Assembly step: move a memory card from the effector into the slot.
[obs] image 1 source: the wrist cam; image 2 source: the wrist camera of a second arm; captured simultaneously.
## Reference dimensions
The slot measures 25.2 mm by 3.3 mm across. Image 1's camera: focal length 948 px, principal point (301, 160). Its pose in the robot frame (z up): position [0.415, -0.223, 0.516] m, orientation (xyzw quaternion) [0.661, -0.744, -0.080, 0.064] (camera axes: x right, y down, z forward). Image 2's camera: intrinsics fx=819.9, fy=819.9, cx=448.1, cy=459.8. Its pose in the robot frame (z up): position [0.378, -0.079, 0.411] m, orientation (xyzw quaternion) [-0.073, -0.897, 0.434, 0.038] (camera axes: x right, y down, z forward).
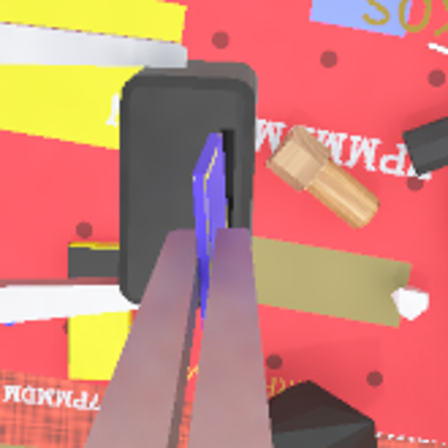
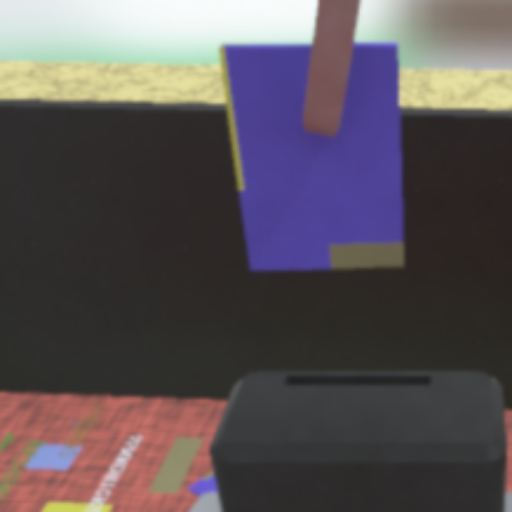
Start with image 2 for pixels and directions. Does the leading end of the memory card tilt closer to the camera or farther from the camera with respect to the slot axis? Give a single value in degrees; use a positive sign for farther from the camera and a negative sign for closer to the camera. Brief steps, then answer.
Leading end at (328, 266)
30 mm back along its center line: (310, 60)
If it were straight, that would be at (309, 59)
The difference has a component of 0.6 px closer to the camera
At about 1.41 px/mm, that's 0.6 / 1.41 = 0.4 mm
Its back end leans asin(0.4 / 30) = 1° that way, so its leading end points farther from the camera
Answer: 1
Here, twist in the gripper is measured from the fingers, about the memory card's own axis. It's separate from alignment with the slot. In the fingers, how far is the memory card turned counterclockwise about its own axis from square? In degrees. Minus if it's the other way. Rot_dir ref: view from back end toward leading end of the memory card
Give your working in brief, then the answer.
Across its leading end, its midline runs from (251, 268) to (403, 264)
Square in the fingers, that would run from (251, 268) to (403, 264)
So it's rolled about 0°
Answer: 0
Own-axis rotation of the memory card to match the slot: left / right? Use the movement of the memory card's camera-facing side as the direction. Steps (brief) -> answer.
Across its leading end, its midline runs from (251, 268) to (403, 264)
Matched to the slot, that would run from (252, 266) to (403, 267)
So it's rolled about 5° right
Answer: Left
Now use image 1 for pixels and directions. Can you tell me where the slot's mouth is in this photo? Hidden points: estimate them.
(225, 191)
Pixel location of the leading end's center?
(220, 200)
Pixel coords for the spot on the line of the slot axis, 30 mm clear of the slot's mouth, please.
(216, 233)
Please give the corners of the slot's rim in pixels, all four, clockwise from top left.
(218, 128), (235, 128), (231, 252), (214, 252)
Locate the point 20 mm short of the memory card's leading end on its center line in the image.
(211, 232)
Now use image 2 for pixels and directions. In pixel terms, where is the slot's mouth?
(357, 380)
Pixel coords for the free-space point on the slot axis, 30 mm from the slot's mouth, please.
(345, 210)
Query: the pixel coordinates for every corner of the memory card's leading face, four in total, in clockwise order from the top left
(252, 266), (403, 262), (403, 267), (250, 271)
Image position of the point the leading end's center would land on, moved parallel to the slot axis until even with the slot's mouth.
(338, 380)
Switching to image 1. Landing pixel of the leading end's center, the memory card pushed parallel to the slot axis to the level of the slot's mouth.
(226, 174)
